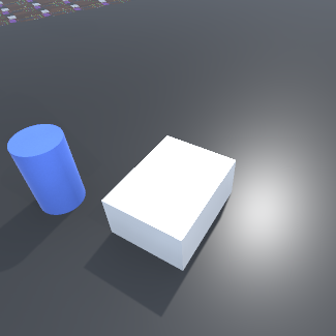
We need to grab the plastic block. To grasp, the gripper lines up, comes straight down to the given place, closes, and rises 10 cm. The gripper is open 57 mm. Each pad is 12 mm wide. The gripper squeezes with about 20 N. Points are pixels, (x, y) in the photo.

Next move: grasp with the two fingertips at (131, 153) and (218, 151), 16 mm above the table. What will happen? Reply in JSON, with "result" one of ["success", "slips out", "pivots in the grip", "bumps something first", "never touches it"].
{"result": "slips out"}
